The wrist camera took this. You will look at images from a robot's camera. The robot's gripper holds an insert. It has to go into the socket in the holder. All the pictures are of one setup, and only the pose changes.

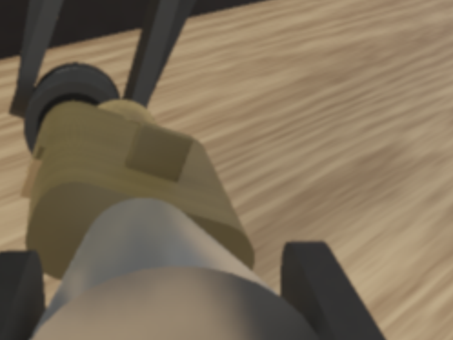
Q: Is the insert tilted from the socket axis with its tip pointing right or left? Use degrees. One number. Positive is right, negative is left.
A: -2
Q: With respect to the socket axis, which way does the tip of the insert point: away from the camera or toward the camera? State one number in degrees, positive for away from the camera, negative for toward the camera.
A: -3
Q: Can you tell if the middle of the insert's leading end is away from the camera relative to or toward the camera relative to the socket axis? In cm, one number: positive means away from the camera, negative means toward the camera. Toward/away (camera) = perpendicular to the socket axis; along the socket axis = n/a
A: -0.24

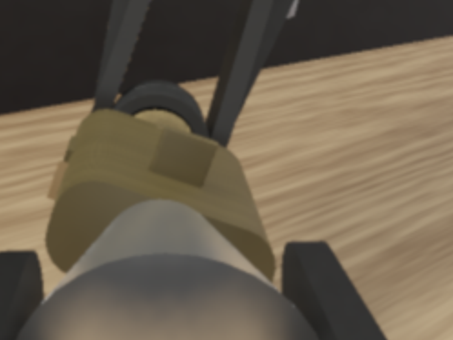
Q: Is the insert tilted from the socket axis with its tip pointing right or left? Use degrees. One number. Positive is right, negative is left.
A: -1
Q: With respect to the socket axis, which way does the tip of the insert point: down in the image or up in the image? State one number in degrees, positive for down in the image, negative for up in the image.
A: -6
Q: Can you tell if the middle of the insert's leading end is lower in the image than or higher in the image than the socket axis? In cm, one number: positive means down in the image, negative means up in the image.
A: 0.00

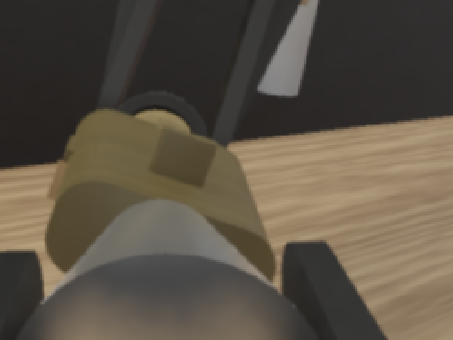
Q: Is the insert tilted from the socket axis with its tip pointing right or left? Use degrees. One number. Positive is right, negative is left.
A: -2
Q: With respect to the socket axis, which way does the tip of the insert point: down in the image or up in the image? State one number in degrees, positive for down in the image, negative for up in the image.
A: -13
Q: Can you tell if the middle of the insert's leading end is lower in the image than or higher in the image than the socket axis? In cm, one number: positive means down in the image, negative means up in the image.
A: 0.01

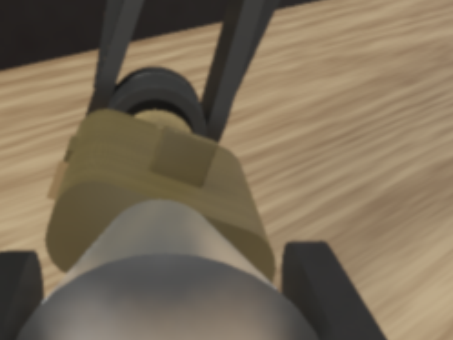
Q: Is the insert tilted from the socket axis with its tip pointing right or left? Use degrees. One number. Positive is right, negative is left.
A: 0
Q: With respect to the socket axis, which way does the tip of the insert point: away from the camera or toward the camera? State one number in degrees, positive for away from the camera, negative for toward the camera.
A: 0
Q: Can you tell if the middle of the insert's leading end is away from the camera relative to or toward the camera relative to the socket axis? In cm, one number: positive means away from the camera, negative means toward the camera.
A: 0.00
